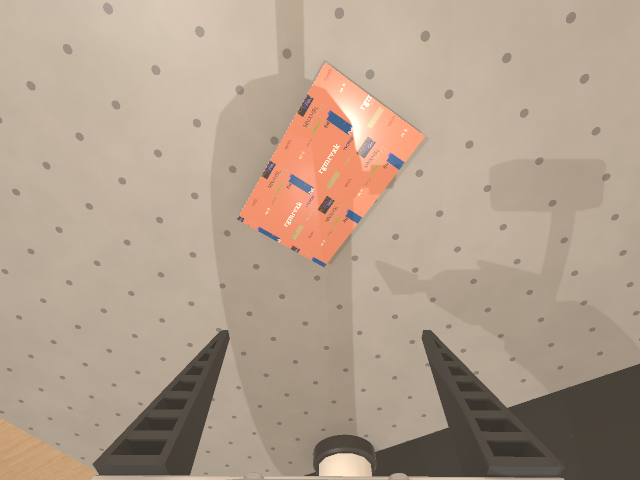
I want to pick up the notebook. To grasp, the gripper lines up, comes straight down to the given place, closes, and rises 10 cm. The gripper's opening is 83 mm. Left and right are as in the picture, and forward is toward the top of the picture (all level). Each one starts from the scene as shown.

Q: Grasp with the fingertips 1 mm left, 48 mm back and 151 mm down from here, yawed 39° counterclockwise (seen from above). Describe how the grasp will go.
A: It slips out as the fingers close.

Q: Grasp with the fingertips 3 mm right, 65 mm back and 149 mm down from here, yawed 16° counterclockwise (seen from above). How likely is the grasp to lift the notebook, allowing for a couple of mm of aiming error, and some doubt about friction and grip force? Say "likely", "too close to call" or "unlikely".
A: unlikely

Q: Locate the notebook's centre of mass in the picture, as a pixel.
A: (324, 178)

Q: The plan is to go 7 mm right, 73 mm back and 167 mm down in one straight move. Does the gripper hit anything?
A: Yes

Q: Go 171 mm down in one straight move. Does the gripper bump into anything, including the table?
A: Yes.

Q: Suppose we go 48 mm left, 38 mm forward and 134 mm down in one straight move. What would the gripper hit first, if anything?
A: Nothing

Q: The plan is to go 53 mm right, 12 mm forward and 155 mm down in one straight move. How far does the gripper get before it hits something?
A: About 155 mm
